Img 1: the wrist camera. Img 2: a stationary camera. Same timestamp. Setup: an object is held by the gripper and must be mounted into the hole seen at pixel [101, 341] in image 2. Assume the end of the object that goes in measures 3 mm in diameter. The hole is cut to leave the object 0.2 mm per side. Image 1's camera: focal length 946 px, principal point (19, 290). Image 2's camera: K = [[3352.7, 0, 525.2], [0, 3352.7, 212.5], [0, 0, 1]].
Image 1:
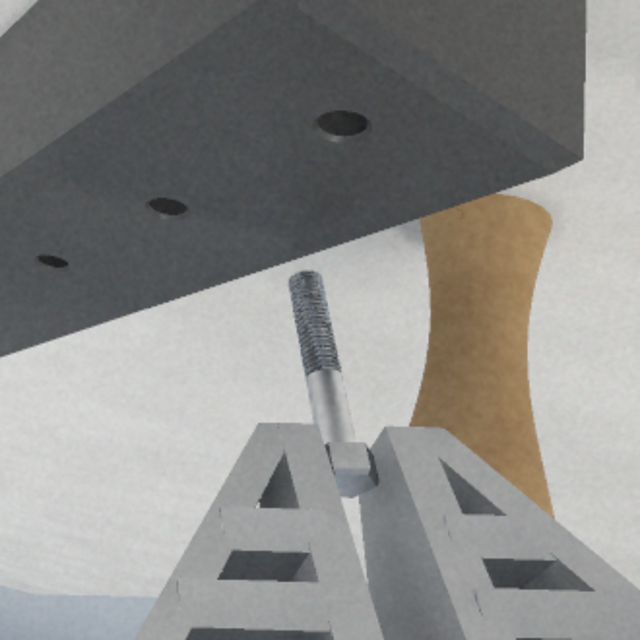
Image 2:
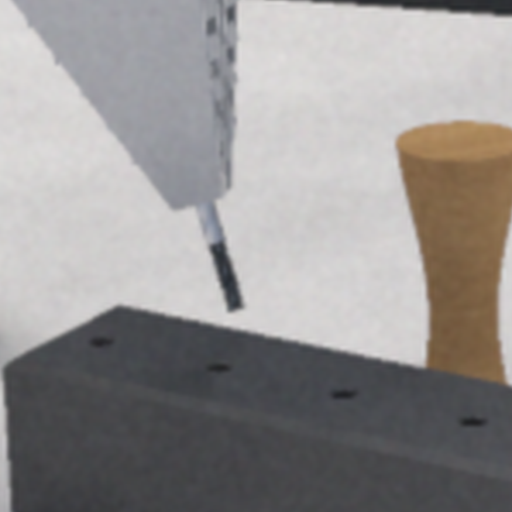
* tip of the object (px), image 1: (304, 279)
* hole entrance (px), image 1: (342, 127)
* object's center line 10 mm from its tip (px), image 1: (323, 376)
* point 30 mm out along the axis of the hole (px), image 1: (288, 554)
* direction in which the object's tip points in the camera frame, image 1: [0.03, -0.80, 0.60]
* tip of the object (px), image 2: (237, 310)
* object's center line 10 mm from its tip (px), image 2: (216, 242)
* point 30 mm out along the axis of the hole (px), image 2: (90, 137)
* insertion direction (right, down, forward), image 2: [0.01, 0.95, 0.32]
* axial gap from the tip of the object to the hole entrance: 0.34 cm
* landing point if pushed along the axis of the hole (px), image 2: (237, 332)
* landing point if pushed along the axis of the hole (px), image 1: (309, 245)
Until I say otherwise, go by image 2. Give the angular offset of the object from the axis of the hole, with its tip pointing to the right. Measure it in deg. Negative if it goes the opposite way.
14
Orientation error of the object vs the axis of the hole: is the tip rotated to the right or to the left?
right
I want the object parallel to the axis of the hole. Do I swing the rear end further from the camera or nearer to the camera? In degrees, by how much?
13 degrees nearer
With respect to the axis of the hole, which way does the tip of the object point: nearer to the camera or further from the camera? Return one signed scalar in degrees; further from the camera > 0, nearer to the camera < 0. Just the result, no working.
-13
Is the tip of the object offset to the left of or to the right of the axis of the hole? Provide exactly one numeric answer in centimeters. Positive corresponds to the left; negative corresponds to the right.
-1.92
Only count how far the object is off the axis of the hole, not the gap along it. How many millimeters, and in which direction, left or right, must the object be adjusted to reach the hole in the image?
19.2 mm, left
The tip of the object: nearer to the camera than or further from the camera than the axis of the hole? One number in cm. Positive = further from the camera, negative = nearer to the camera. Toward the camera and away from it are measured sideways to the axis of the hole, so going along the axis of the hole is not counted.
0.06
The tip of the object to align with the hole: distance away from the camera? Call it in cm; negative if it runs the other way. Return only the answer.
-0.06
